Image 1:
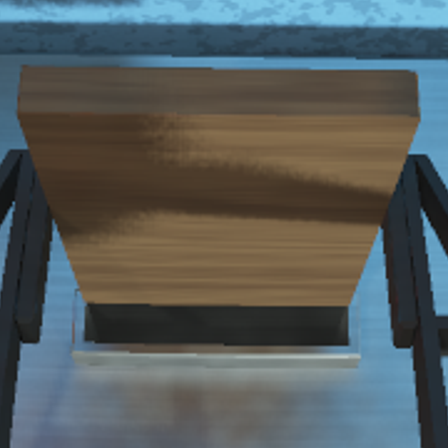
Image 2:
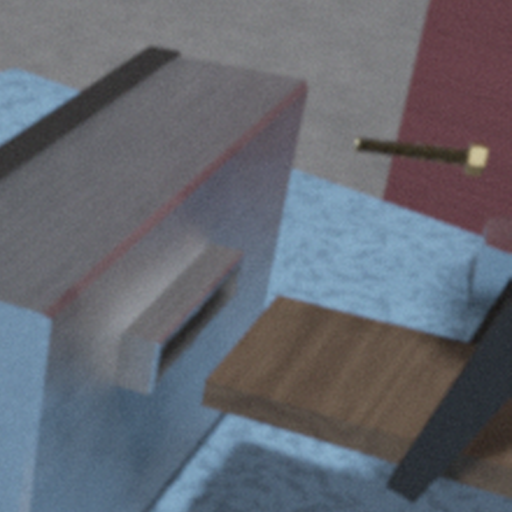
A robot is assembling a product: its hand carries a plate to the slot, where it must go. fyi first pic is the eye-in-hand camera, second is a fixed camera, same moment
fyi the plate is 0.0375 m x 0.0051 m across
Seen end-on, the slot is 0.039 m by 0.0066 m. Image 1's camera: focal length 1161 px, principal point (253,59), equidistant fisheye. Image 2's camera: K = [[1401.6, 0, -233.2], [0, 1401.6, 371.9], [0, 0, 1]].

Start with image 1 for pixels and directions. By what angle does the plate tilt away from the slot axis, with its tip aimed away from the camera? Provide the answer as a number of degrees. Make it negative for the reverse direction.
1

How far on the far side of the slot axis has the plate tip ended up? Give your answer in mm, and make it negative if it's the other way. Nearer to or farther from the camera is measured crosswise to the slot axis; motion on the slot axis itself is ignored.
3.0

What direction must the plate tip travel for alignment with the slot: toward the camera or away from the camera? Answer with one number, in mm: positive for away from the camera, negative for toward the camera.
-3.0

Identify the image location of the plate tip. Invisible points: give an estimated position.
(217,288)

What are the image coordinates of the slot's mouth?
(216,323)

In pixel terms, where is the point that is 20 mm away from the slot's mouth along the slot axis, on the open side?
(216,281)

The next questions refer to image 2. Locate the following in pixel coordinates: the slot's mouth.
(200,320)

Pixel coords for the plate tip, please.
(240,347)

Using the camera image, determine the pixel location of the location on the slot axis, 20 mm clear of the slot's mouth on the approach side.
(313,352)

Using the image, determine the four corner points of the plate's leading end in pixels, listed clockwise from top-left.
(277,294), (272,318), (200,405), (204,379)

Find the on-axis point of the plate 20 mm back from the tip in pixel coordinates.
(357,379)

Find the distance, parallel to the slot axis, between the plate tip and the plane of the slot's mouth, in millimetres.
7.9 mm

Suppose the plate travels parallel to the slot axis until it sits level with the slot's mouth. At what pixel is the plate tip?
(197,334)

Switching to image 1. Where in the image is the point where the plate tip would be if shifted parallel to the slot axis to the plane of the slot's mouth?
(216,304)

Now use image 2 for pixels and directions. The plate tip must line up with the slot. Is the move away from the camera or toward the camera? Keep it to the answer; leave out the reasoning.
toward

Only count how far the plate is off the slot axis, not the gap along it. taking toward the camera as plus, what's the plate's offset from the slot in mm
-1.4 mm
